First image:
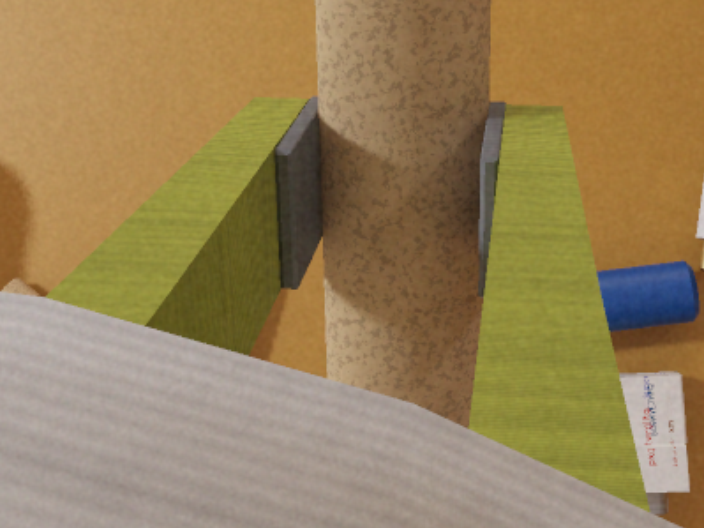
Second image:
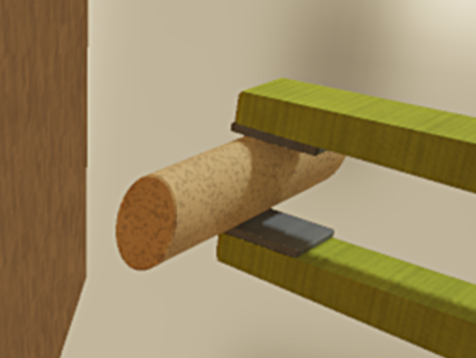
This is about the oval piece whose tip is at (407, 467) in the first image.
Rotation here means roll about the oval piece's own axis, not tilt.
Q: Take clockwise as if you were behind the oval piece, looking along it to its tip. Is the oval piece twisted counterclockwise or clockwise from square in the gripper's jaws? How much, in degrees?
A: counterclockwise, 14.3°
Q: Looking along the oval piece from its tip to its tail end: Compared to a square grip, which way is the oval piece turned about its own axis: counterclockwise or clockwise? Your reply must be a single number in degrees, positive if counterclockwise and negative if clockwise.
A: -14.3
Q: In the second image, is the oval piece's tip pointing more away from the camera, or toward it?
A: toward
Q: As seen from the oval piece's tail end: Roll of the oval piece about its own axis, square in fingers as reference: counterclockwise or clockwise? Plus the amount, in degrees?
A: counterclockwise, 14.3°
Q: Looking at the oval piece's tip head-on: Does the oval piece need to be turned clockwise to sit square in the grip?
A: no
